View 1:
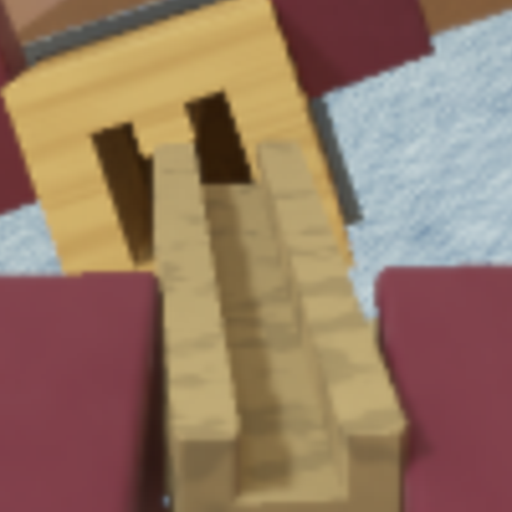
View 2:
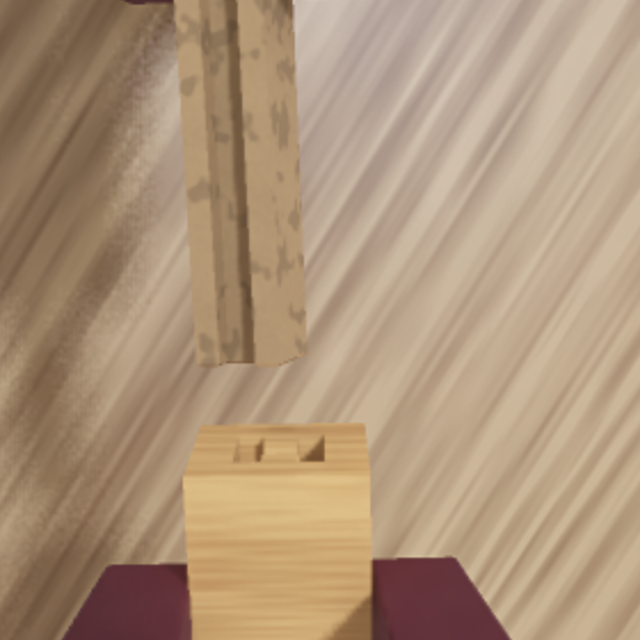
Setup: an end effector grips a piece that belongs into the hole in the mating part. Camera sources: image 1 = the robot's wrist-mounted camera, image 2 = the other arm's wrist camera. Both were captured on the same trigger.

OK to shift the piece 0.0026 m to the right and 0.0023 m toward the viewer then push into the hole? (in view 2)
No. Swing the piece's tail end 6° toward the viewer, pivoting on its tip. Turn it 17° anticlockwise, as seen from its tail end. Then make that move, and push it straight in.
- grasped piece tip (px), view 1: [226, 213]
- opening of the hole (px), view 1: [179, 179]
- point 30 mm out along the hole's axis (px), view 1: [163, 235]
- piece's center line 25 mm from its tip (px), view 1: [244, 305]
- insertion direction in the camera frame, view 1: [-0.04, -0.06, 1.00]
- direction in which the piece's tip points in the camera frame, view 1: [-0.09, -0.14, 0.99]
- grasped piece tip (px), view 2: [253, 360]
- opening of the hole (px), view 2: [279, 448]
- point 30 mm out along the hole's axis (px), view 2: [272, 158]
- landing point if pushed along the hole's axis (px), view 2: [255, 442]
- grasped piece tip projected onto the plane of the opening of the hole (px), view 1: [228, 197]
